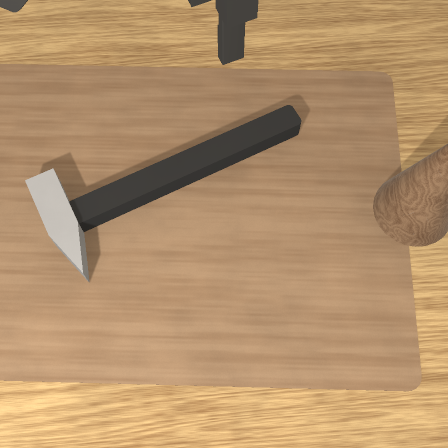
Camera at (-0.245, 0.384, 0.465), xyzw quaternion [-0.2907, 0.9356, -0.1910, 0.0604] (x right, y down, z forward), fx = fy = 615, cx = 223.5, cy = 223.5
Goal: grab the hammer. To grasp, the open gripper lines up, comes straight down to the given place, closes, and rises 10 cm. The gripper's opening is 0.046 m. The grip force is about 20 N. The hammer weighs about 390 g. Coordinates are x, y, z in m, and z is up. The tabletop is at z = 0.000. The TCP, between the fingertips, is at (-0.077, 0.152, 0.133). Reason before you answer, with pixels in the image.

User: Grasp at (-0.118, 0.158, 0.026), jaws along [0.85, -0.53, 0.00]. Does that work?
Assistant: Open fingertips: (241, 123) and (265, 168)
Their height above the table: 0.026 m
Way in: clear.
Between the pads: nothing. They close 0.007 m short of it.
Answer: No.
